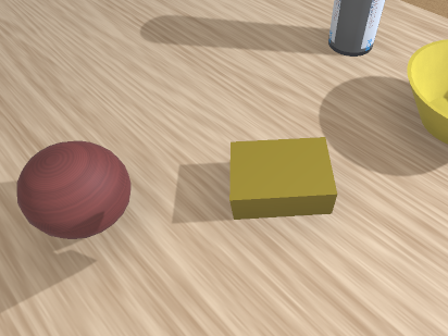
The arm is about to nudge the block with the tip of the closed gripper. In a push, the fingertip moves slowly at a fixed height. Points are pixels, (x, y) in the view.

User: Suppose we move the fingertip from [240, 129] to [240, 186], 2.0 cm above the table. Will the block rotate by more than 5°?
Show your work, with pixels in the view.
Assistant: In the view, it goes mostly down.
The center of mass is at [280, 177].
The push's line passes left of the center of mass.
Pushing down, left of the center of mass, turns it counterclockwise.
Answer: Yes
